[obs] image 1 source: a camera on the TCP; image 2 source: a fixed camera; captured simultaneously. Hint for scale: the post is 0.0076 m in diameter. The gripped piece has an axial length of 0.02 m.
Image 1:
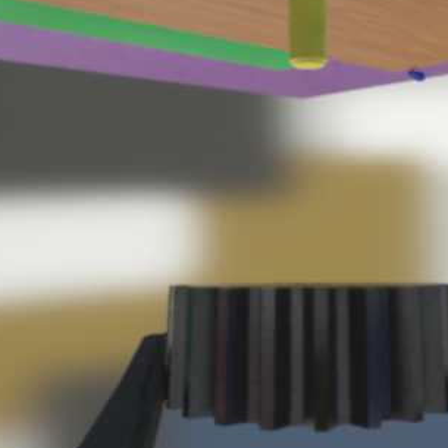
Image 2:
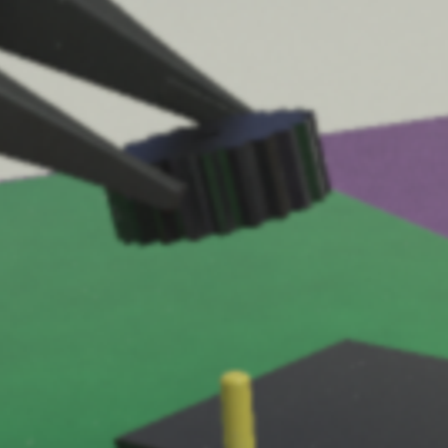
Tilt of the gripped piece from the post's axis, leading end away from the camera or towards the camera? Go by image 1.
away

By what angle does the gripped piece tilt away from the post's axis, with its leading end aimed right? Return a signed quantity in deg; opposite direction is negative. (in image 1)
1

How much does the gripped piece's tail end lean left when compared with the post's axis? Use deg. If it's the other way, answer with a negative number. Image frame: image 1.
1
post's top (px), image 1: (308, 66)
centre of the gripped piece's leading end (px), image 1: (314, 284)
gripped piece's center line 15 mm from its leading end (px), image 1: (314, 363)
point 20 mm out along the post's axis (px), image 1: (310, 166)
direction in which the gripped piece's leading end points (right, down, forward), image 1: [-0.01, -0.98, 0.19]
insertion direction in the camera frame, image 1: [-0.02, -1.00, 0.03]
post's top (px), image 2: (234, 375)
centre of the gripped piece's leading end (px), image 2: (224, 213)
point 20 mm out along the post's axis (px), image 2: (228, 302)
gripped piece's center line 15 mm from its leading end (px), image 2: (210, 155)
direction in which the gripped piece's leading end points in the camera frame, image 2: [0.21, 0.92, 0.32]
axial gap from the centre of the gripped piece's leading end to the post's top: 43.3 mm
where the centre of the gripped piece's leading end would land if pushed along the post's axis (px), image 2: (236, 375)
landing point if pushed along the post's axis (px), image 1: (309, 66)
